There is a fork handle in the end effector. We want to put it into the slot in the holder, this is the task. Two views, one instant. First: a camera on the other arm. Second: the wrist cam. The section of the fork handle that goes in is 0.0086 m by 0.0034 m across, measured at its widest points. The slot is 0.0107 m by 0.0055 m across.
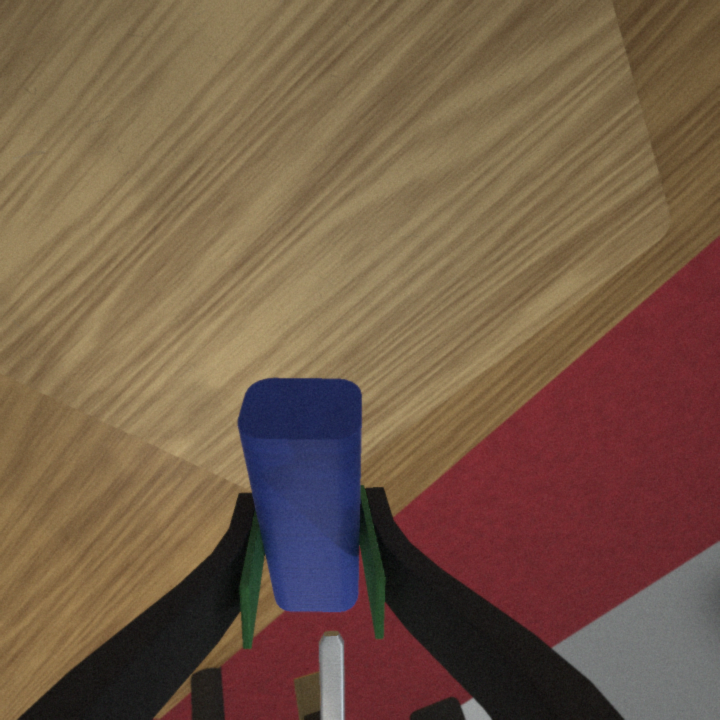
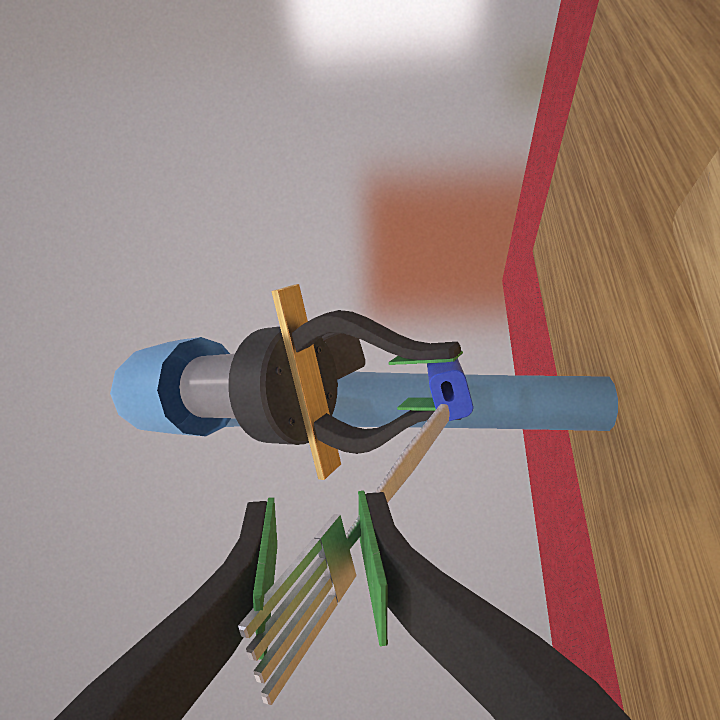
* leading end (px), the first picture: (331,633)
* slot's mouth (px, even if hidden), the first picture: (326,585)
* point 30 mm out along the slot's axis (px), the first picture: (329,627)
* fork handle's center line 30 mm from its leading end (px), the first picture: (332,699)
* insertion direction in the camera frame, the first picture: [0.01, -0.78, -0.62]
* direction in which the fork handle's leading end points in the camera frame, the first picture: [0.01, -0.95, -0.30]
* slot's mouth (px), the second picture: (447,391)
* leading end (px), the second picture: (446,409)
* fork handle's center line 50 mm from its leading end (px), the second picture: (404,465)
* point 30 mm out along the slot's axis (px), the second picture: (452,411)
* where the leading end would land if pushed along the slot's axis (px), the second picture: (442,391)
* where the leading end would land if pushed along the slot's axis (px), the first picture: (328,593)
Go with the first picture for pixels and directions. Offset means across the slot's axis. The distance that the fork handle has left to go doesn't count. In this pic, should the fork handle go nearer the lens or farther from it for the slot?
Farther
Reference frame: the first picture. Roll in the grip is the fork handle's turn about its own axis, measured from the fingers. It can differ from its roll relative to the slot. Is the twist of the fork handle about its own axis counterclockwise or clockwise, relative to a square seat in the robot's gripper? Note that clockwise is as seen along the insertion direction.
counterclockwise
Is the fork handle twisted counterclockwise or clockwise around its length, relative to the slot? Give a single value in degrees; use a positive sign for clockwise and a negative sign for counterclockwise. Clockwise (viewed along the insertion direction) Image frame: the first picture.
+4
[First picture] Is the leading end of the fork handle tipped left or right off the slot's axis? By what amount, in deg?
right, 2 degrees
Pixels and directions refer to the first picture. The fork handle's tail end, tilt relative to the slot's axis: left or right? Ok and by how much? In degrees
left, 2 degrees
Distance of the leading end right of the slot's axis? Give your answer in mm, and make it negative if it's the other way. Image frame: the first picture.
+0.6
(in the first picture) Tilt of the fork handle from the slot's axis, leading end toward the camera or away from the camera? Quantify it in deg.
away, 21 degrees
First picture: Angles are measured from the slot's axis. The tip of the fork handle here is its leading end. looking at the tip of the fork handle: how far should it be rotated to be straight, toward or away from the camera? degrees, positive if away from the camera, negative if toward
-21°
